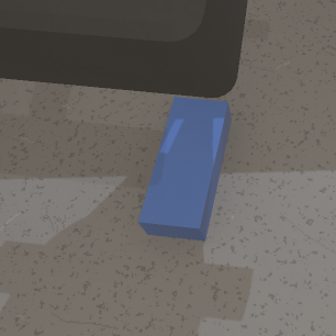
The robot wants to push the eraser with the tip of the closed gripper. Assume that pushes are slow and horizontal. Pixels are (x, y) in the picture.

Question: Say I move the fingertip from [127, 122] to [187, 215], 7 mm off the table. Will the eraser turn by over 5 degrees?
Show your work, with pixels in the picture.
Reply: In the picture, it goes mostly down.
The center of mass is at [189, 166].
The push's line passes left of the center of mass.
Pushing down, left of the center of mass, turns it counterclockwise.
Answer: Yes
